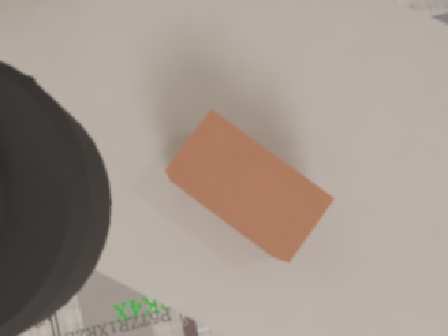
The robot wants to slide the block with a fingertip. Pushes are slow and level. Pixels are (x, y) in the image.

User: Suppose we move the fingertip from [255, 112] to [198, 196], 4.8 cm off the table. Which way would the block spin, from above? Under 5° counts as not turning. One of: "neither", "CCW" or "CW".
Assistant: CCW

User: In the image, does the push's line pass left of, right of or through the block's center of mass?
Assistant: Left of it

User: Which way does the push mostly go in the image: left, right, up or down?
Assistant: down
